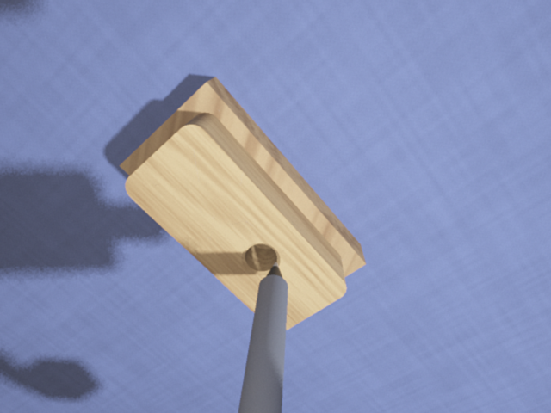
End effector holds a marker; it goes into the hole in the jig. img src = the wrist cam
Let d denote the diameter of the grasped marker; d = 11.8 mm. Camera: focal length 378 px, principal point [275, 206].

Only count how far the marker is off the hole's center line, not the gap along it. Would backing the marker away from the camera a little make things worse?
Yes

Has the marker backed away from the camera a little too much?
Yes

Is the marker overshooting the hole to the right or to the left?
right
